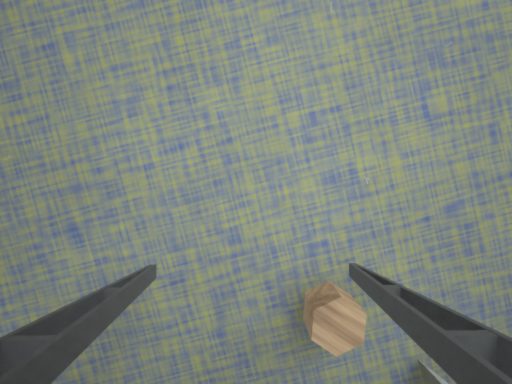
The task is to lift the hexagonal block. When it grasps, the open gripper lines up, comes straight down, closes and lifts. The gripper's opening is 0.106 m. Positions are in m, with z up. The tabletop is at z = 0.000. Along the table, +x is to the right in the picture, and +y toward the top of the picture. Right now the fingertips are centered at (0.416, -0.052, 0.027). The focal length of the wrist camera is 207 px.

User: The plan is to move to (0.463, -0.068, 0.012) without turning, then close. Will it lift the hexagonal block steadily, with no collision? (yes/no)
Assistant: no

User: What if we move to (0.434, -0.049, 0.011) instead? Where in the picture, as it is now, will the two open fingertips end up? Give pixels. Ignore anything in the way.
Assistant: (197, 255) and (366, 254)
